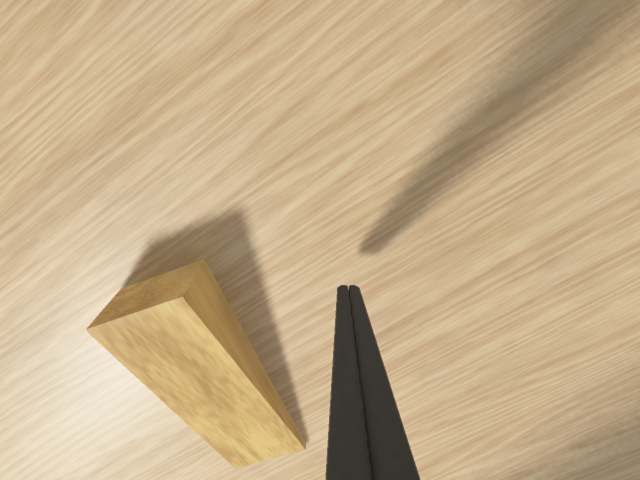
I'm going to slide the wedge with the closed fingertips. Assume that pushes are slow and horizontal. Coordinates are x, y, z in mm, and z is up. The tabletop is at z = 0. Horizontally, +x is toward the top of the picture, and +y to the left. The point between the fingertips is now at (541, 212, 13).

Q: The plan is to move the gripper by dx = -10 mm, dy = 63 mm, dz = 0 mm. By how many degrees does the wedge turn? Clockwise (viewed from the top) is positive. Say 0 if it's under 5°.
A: -15

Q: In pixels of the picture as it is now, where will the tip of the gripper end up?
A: (184, 311)

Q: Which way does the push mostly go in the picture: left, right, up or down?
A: left

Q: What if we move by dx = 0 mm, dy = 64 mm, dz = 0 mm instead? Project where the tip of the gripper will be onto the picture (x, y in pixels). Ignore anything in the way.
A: (177, 289)
